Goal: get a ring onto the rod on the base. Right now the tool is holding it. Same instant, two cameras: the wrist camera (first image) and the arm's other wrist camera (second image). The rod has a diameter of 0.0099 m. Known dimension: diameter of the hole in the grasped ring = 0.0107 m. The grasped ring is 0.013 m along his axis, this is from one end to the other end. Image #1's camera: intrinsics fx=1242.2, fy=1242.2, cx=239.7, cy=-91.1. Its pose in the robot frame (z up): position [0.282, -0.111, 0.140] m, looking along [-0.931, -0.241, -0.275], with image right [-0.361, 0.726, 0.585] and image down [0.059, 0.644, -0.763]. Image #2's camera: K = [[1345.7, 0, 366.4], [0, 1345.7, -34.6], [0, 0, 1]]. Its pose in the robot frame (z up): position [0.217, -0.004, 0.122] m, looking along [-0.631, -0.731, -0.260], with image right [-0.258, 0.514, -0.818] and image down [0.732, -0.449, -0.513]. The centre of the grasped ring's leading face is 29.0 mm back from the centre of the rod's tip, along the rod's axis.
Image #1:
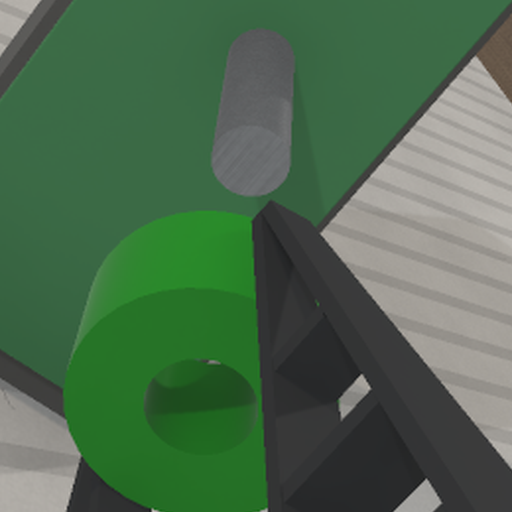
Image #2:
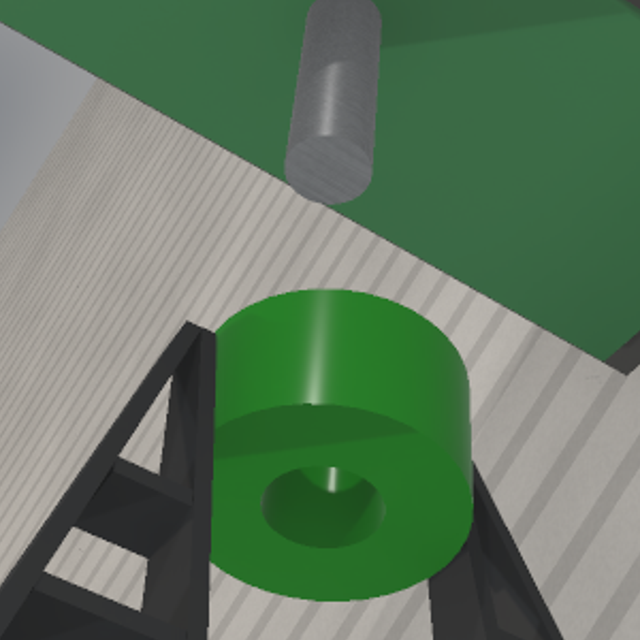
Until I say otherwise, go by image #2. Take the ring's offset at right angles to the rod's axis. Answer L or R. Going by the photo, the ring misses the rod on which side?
R
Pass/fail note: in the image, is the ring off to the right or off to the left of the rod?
Off to the right
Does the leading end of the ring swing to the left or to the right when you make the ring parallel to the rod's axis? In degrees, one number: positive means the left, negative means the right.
0.0
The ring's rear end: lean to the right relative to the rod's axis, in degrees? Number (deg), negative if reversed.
0.0
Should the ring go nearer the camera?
Yes
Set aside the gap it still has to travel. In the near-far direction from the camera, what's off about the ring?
It's too far from the camera.
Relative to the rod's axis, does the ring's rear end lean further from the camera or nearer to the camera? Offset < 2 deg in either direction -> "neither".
neither
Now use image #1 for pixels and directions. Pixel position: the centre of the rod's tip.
(250, 161)
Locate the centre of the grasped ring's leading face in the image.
(212, 319)
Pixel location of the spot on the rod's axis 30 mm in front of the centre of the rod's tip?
(235, 306)
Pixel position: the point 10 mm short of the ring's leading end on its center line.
(203, 383)
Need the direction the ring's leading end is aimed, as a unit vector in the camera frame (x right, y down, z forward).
[0.06, -0.30, 0.95]
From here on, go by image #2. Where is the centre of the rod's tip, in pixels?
(328, 170)
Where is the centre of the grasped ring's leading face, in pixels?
(332, 387)
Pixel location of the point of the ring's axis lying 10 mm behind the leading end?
(325, 475)
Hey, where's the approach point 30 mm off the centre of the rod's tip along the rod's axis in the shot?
(306, 376)
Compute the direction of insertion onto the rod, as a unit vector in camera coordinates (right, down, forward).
[0.04, -0.51, 0.86]
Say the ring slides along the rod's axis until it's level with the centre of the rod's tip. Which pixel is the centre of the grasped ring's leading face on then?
(349, 188)
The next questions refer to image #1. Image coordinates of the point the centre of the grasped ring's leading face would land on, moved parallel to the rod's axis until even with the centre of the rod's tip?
(230, 177)
